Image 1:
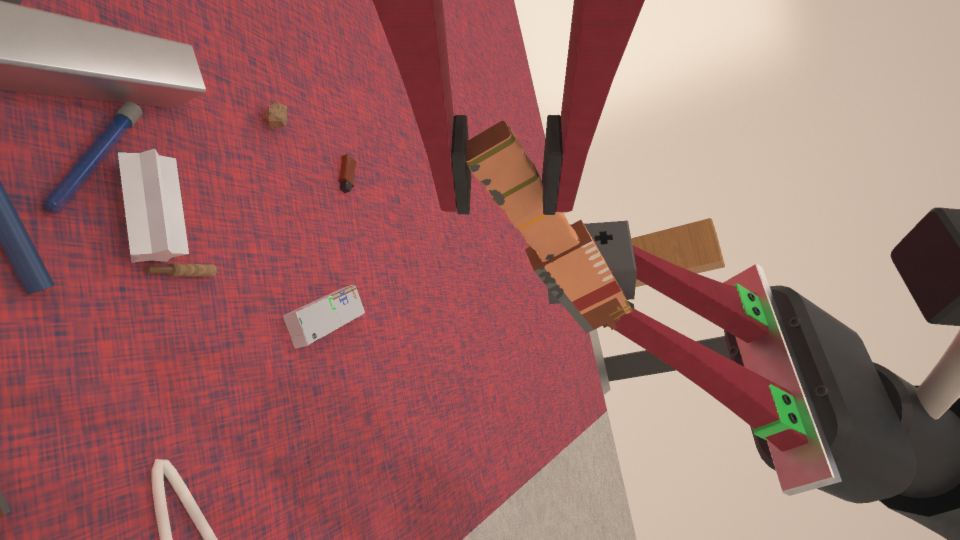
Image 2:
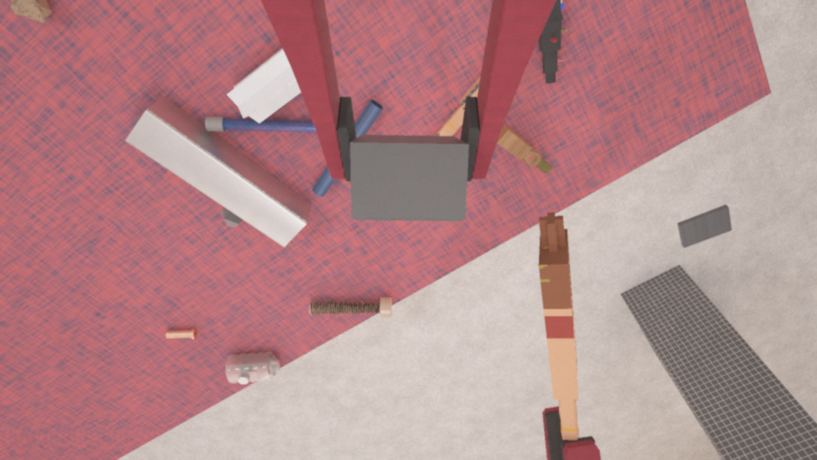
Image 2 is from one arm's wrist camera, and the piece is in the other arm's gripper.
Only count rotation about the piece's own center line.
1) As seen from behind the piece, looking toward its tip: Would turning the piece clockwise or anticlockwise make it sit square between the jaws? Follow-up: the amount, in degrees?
20 deg clockwise
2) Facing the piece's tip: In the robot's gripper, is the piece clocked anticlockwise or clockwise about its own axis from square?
Clockwise
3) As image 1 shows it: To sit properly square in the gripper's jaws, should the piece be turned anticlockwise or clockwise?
Clockwise
